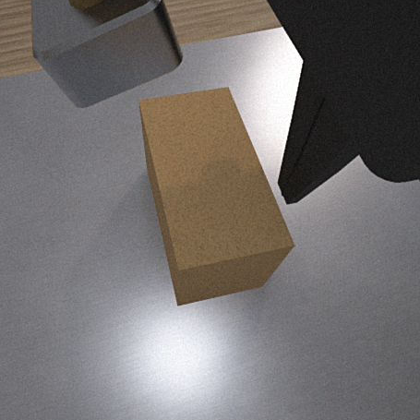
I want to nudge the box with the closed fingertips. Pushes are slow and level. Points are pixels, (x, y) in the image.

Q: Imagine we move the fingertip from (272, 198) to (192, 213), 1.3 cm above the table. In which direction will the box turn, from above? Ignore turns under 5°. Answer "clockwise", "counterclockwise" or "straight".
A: straight
